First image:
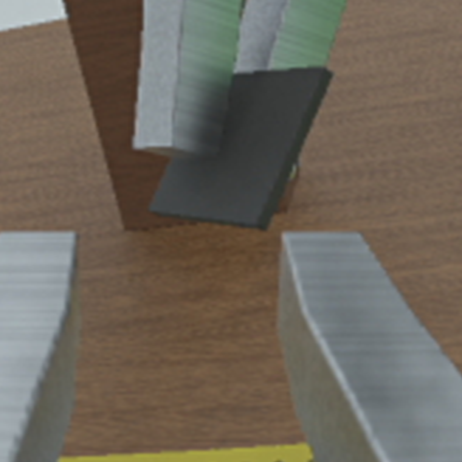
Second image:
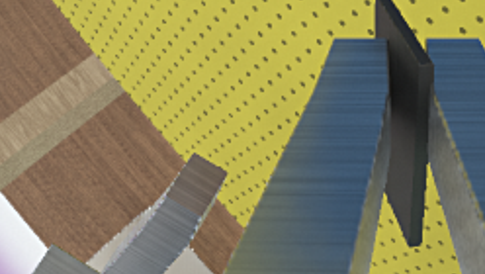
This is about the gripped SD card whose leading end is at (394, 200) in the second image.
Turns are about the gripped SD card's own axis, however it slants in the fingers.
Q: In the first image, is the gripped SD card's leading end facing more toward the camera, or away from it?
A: Toward

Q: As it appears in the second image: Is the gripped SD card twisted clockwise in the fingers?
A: No
